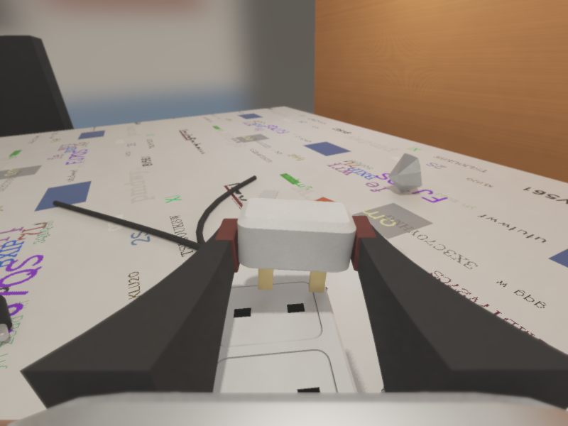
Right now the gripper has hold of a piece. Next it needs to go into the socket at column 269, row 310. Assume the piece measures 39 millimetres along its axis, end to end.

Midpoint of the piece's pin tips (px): (290, 288)
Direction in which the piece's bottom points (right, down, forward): [-0.05, 0.89, 0.46]
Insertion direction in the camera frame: [0.03, 0.88, 0.47]
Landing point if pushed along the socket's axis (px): (290, 293)
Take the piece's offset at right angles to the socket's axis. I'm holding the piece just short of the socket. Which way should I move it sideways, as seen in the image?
Left.
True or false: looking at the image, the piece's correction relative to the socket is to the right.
False
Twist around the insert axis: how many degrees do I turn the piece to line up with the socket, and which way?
5.9°, counterclockwise
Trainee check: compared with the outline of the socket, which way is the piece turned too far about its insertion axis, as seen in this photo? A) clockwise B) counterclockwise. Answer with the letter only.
A
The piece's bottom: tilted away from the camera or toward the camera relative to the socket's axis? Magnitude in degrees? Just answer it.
Toward, 0.3°
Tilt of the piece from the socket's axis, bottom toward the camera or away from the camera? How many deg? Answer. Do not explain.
Toward, 0.3°
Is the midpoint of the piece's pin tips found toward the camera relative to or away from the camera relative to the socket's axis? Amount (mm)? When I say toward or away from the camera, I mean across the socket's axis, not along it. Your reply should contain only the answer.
Away, 8.8 mm
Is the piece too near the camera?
No
